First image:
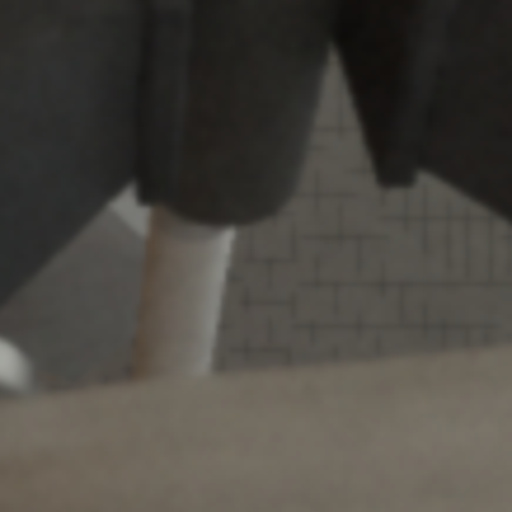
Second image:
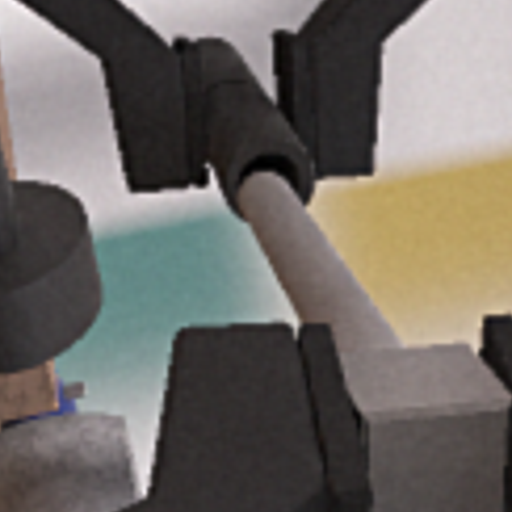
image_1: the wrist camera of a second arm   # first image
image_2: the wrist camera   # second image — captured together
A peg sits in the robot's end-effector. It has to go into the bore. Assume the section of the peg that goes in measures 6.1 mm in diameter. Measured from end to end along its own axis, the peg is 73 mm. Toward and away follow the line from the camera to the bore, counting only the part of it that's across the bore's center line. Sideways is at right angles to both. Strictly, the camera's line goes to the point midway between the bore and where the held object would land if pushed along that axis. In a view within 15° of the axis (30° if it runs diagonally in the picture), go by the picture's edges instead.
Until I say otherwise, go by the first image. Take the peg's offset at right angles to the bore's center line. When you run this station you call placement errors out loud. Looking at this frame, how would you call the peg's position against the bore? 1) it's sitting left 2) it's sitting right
1
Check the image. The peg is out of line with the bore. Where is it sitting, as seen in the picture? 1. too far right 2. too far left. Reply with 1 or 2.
2
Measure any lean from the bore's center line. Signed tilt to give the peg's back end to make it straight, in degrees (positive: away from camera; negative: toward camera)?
+5.5°
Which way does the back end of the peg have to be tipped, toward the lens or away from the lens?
Away from the lens
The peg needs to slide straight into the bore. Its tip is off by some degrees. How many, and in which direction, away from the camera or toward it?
5.5 degrees, away from the camera.
